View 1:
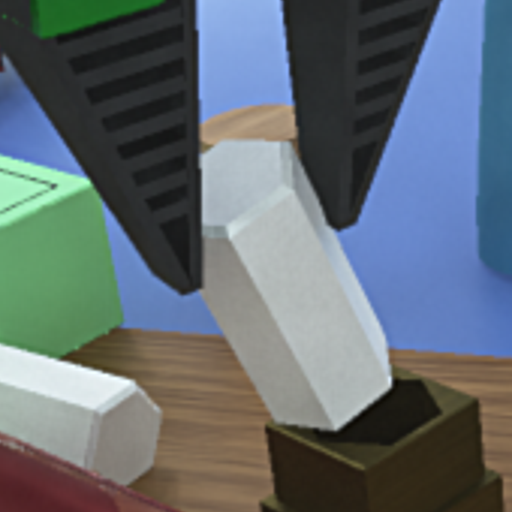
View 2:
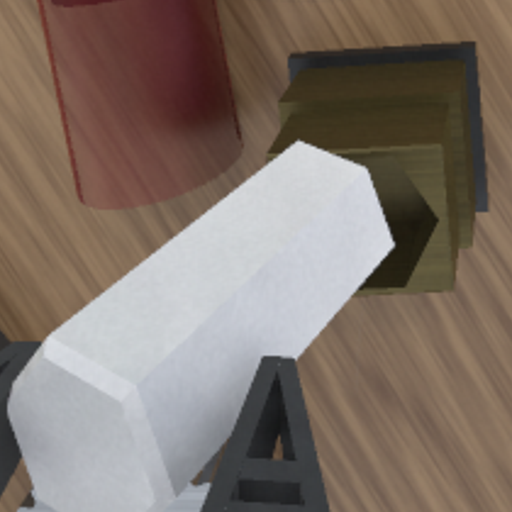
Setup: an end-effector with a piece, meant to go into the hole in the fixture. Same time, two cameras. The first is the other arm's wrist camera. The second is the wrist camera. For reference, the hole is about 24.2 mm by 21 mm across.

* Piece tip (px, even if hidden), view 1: (333,384)
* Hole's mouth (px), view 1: (371,409)
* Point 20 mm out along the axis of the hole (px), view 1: (359,302)
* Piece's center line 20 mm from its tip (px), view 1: (289,301)
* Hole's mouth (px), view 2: (360,224)
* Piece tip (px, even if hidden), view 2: (329,211)
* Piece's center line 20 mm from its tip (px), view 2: (242,294)
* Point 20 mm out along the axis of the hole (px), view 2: (334,306)
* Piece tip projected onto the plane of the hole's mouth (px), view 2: (336,194)
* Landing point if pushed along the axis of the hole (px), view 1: (336,409)
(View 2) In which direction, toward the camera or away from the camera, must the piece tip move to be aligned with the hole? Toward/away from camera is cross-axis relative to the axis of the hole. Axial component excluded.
Away
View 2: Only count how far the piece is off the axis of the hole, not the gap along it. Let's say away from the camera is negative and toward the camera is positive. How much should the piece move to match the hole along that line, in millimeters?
-3 mm
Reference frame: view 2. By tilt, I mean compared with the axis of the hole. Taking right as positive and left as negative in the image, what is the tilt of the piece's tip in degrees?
19°
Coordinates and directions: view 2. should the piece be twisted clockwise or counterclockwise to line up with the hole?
counterclockwise
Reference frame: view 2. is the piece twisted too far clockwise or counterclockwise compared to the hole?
clockwise
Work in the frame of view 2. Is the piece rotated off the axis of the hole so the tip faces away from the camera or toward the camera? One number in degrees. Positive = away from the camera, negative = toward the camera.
-11
